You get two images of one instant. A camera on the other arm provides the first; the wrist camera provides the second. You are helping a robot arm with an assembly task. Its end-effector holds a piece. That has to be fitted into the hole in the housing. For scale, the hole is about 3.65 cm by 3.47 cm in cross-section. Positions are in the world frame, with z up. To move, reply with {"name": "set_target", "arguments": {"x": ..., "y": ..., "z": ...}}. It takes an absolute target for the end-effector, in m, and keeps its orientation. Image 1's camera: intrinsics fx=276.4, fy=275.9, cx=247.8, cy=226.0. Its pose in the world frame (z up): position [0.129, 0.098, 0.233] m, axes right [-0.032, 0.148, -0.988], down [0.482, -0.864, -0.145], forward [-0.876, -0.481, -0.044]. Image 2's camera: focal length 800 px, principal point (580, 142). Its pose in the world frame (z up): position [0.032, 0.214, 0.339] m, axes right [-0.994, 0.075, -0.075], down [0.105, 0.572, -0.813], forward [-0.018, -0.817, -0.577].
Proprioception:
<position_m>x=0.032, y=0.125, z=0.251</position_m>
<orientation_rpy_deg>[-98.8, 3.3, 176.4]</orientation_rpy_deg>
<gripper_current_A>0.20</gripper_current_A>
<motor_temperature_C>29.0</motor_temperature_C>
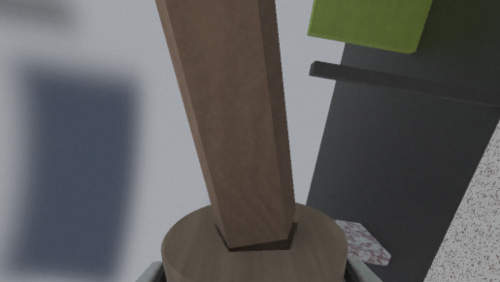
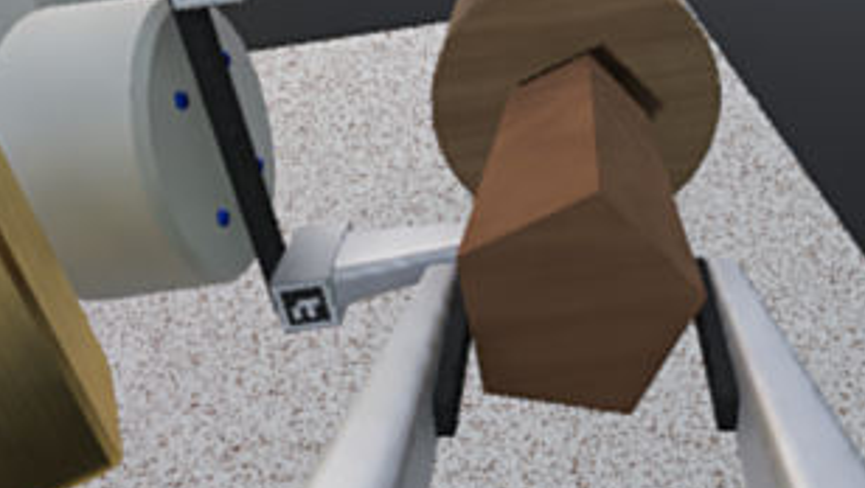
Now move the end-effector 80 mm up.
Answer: {"name": "set_target", "arguments": {"x": 0.032, "y": 0.125, "z": 0.331}}

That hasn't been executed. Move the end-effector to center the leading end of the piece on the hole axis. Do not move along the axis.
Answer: {"name": "set_target", "arguments": {"x": 0.029, "y": 0.125, "z": 0.250}}
